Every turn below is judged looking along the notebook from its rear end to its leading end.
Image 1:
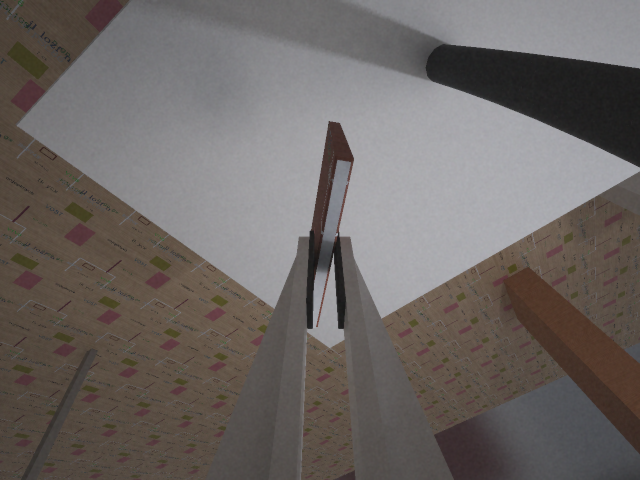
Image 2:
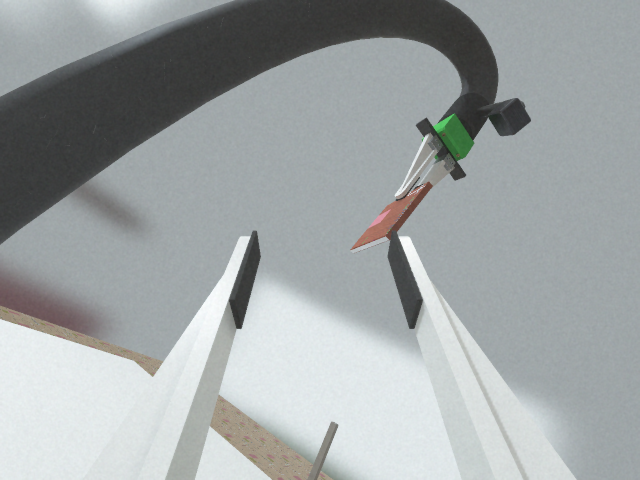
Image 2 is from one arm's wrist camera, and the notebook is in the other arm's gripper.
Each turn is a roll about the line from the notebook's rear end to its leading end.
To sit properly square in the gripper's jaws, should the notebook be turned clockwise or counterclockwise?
Counterclockwise

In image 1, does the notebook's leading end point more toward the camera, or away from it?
Away

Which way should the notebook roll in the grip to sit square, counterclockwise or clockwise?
Counterclockwise
